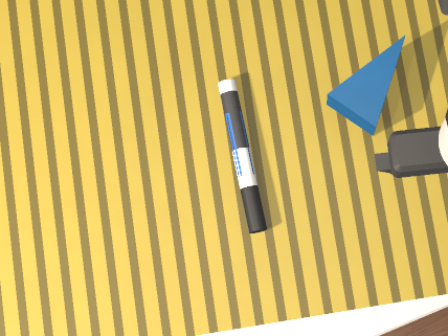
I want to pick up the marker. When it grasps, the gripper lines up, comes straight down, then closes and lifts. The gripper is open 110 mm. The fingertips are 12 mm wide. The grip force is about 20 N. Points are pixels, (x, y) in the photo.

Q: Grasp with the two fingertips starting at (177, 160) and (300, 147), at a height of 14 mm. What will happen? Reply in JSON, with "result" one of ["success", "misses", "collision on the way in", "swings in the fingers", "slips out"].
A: {"result": "slips out"}
